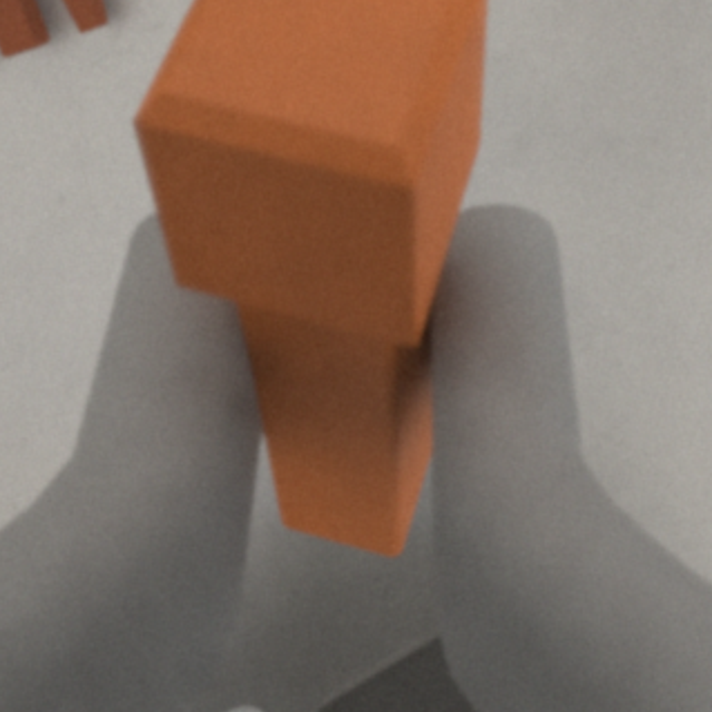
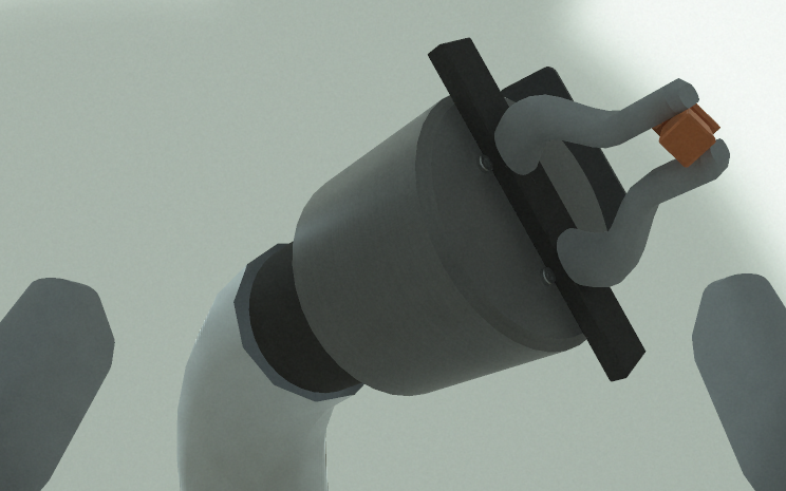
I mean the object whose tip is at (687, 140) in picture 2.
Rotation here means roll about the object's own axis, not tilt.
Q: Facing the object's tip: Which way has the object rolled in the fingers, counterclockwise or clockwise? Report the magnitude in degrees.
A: counterclockwise, 16 degrees
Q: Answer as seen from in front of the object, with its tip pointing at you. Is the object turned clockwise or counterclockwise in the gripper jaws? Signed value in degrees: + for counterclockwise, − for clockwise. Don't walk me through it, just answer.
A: 16
